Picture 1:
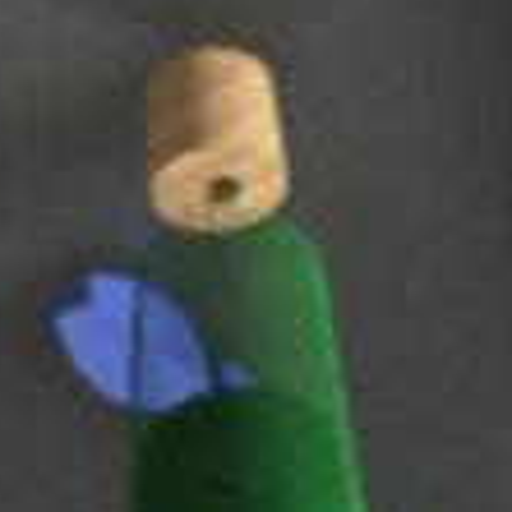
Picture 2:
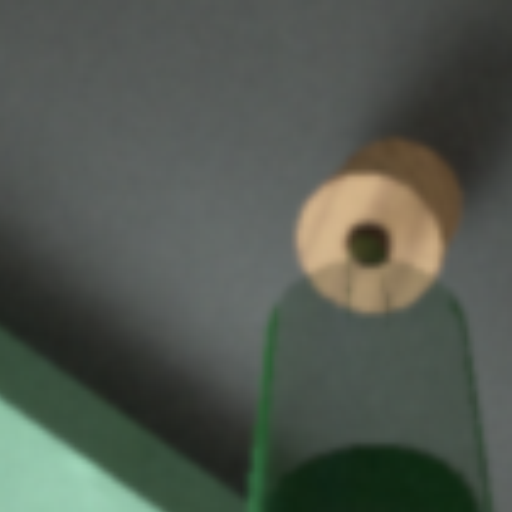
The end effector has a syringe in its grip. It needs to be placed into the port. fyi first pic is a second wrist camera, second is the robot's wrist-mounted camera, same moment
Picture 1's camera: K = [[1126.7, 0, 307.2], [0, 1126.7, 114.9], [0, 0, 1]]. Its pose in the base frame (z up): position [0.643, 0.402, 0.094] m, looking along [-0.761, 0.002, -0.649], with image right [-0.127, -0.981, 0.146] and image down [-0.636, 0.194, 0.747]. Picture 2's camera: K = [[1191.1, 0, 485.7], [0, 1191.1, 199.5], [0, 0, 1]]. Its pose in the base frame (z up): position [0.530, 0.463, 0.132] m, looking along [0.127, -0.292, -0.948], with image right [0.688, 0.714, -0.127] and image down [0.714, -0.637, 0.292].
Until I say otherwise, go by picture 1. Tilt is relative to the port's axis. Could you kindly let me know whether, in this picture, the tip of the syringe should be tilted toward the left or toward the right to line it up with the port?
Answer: The tip should be tilted toward the left.

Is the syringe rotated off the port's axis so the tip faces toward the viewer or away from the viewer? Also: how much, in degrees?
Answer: 19° away

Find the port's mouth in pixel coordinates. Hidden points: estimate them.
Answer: (219, 190)

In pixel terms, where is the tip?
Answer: (222, 193)

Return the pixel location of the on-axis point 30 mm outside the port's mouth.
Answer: (249, 433)

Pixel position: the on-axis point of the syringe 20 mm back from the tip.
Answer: (229, 307)

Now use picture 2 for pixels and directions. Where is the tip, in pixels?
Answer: (365, 249)

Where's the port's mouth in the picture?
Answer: (368, 244)

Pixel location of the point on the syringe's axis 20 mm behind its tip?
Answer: (368, 367)

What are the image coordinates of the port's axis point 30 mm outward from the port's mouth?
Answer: (288, 364)

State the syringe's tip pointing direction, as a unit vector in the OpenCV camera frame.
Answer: [-0.10, -0.50, 0.86]

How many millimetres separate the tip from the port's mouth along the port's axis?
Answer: 0.7 mm

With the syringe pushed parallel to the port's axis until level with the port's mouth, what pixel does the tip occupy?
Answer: (367, 247)

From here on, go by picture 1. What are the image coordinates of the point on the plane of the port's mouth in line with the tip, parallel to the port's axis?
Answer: (222, 189)

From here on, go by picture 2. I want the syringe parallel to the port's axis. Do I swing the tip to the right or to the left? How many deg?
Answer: 13° right

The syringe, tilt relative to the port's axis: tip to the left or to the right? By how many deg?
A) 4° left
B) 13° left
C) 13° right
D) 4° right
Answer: B

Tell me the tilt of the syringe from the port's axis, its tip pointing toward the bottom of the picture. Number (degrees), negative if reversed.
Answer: -13

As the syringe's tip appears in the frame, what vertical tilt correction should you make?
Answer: Tip tilted down
